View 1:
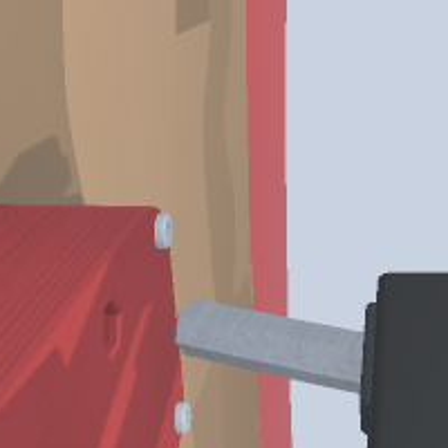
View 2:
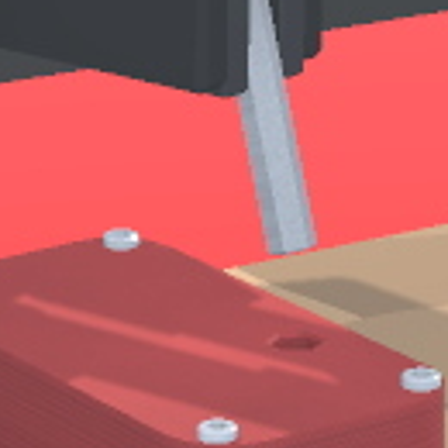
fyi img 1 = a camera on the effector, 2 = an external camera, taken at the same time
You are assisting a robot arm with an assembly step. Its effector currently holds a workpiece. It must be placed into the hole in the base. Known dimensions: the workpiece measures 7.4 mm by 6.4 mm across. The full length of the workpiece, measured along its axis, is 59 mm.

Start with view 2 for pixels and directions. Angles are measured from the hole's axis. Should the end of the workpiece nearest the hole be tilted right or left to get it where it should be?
left

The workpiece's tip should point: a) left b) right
a

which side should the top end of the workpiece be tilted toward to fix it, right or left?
right

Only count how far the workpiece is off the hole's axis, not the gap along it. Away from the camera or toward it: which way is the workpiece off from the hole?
away

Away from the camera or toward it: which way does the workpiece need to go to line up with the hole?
toward

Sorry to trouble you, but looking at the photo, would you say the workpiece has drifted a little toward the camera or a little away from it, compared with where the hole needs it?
away

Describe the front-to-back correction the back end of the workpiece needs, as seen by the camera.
Leaning toward the camera

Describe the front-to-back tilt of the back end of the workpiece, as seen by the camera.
Leaning away from the camera

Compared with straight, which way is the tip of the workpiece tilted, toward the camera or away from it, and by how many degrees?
Toward the camera, 13°
